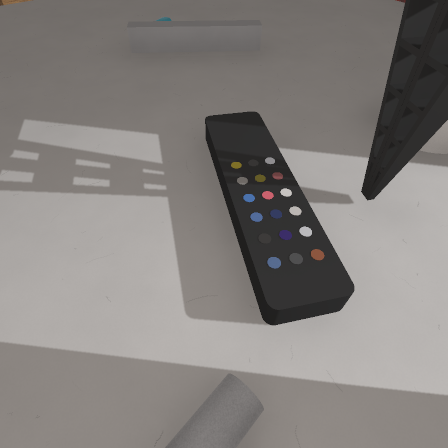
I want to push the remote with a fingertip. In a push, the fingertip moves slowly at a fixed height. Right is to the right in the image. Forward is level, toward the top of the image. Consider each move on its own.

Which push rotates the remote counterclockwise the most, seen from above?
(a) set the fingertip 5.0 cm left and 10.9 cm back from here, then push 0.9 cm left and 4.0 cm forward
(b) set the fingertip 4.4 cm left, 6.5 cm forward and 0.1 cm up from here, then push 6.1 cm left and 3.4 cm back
(b)
